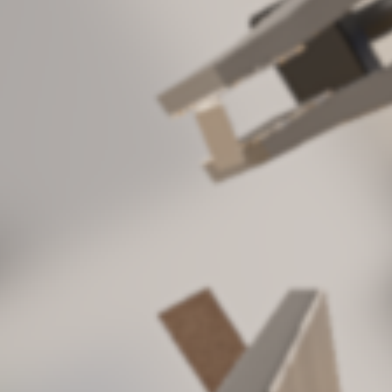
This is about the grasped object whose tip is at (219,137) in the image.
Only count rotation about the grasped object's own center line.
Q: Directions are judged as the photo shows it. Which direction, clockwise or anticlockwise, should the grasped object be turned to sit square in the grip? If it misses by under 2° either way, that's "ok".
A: anticlockwise
